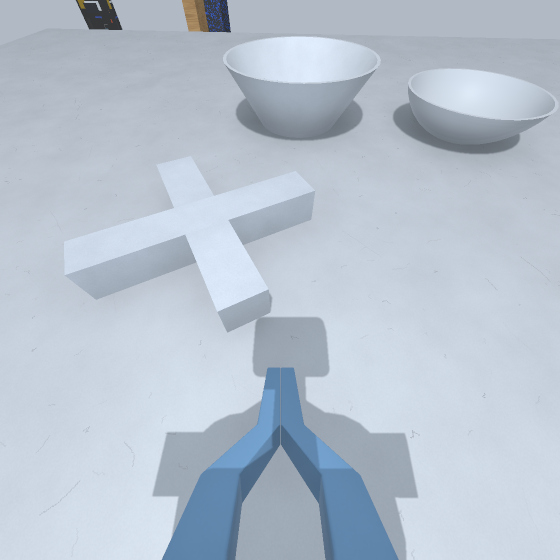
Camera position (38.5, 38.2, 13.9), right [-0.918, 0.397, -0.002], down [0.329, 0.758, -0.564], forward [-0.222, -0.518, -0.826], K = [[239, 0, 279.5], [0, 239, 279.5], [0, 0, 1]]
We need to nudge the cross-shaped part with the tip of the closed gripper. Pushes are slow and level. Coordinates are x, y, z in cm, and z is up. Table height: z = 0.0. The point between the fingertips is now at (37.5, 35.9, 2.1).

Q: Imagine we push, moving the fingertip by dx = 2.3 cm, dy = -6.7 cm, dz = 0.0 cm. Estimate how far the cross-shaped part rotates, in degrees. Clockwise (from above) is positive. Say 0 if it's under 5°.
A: 10

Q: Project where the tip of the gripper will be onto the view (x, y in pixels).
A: (200, 284)
